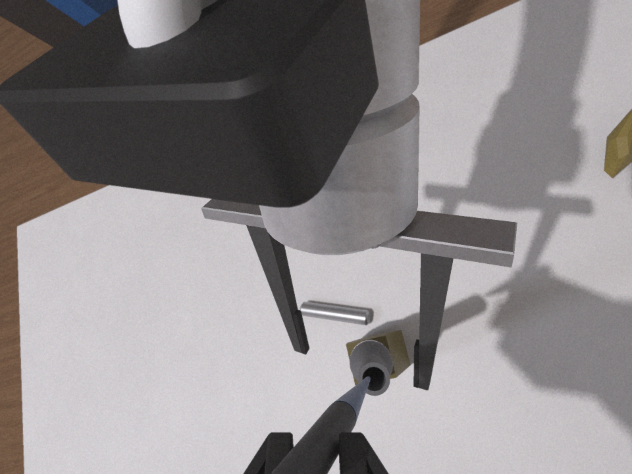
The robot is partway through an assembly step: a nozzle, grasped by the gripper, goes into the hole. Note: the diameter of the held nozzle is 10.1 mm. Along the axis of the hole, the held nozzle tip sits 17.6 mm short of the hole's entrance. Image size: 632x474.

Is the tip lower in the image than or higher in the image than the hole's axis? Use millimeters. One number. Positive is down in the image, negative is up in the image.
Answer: -2.2
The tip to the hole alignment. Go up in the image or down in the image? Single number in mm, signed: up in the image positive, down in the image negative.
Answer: -2.2
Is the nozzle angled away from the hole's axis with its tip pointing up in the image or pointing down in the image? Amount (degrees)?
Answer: 6.0° up
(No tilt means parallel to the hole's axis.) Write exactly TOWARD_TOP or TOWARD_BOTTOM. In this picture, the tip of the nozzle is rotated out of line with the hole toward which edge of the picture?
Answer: TOWARD_TOP
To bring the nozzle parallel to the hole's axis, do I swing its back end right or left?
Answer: right
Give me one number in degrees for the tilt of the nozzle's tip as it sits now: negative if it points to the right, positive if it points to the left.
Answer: -10.1°
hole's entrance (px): (373, 378)
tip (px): (368, 378)
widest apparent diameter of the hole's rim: 25 px
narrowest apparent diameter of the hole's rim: 23 px
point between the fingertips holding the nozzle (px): (315, 439)
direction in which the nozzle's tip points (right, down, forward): [0.29, 0.11, 0.95]
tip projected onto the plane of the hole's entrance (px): (368, 374)
